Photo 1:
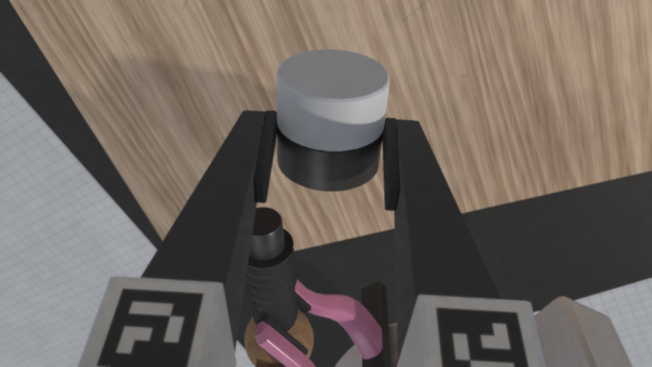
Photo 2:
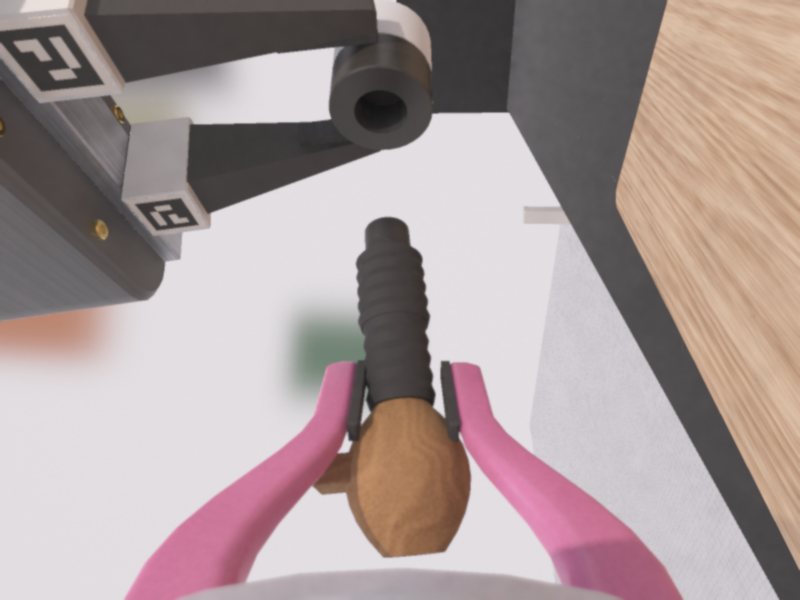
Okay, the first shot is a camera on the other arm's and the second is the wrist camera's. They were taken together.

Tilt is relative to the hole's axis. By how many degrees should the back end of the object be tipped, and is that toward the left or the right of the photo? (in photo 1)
4°, toward the left.
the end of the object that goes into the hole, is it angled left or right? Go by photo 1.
left
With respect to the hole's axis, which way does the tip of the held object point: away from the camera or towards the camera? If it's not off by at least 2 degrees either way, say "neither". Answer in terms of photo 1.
Towards
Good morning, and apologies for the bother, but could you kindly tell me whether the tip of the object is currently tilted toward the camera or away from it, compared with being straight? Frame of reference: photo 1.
Toward
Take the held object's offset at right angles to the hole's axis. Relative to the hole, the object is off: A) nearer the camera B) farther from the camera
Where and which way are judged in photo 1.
B
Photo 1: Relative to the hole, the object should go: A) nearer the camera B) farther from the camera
A
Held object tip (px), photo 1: (261, 220)
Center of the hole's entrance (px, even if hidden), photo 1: (328, 161)
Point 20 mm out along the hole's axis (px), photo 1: (324, 221)
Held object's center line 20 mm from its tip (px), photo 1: (268, 267)
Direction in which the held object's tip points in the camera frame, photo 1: [-0.03, -0.74, -0.67]
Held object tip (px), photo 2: (386, 230)
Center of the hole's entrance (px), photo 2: (380, 112)
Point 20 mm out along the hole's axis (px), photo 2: (378, 177)
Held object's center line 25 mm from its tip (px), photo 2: (394, 317)
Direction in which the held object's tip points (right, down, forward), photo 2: [-0.08, -0.86, 0.51]
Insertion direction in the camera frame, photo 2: [0.00, -0.89, 0.45]
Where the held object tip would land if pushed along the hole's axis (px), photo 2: (388, 164)
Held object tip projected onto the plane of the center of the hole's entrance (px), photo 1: (259, 154)
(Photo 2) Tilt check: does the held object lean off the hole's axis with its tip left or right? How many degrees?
5 degrees left
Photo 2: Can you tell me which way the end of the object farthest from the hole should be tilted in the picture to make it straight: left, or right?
Left
